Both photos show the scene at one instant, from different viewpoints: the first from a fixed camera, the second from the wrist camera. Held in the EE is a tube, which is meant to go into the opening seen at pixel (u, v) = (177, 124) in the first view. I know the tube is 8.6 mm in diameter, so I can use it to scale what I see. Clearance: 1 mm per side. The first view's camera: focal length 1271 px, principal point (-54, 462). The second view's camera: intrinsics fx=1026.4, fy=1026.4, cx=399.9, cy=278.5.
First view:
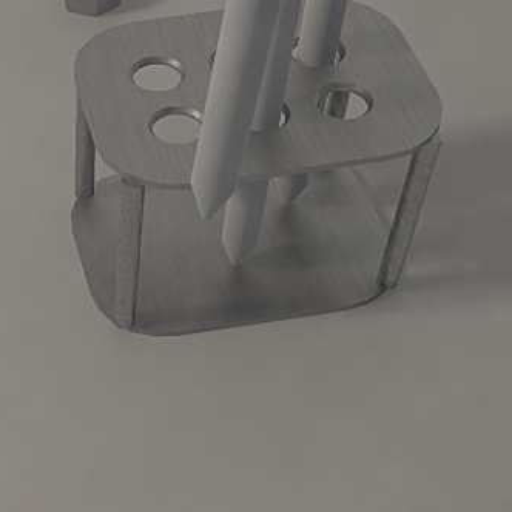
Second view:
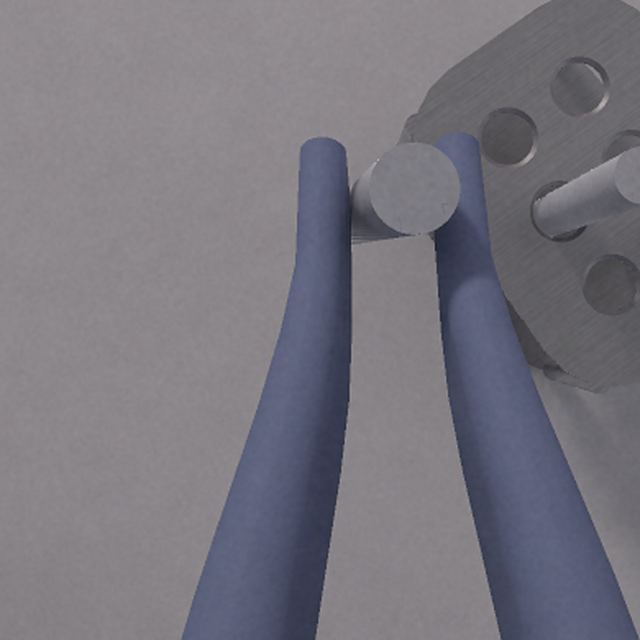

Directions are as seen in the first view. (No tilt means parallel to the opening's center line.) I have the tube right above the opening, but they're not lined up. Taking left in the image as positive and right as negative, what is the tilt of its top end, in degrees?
-3.8°

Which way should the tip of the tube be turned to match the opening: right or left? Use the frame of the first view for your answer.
Right

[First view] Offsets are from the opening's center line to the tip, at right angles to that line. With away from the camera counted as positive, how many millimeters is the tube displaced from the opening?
-36.8 mm

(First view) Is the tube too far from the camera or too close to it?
Too close to the camera, by 36.8 mm.

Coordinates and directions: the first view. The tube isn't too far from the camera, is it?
No, it isn't.

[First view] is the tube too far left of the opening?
no

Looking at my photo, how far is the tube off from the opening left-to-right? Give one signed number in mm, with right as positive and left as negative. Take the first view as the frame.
+7.8 mm

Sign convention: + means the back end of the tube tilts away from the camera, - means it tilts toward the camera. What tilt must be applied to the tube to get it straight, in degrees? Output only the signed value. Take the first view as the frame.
-2.1

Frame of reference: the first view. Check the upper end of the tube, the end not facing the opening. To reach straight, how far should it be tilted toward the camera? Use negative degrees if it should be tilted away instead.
2.1°

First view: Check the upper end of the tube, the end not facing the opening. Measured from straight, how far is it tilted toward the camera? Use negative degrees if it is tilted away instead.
-2.1°
